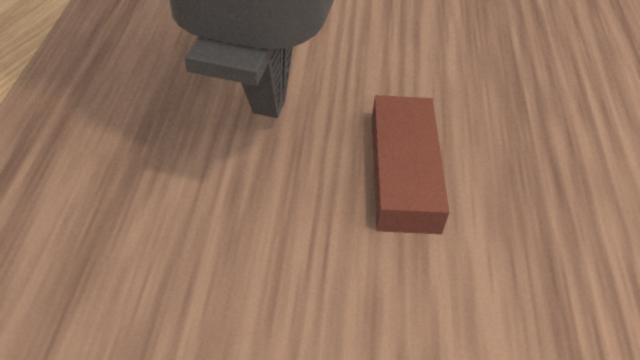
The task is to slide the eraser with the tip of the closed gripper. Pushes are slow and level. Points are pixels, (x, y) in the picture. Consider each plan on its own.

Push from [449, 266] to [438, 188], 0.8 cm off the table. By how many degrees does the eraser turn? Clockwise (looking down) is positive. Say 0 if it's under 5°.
-10

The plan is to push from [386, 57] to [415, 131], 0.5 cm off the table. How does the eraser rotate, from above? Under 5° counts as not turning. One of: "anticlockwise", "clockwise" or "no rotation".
clockwise

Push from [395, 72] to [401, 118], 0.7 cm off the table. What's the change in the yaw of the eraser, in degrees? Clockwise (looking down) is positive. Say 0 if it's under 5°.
0

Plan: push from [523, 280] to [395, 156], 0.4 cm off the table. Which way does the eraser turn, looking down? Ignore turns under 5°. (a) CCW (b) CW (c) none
b

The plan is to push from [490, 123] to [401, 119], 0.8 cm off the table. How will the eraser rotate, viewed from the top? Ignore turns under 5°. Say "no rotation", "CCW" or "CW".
CCW

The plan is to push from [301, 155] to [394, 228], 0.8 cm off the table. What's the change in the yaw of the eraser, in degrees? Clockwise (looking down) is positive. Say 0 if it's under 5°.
-16
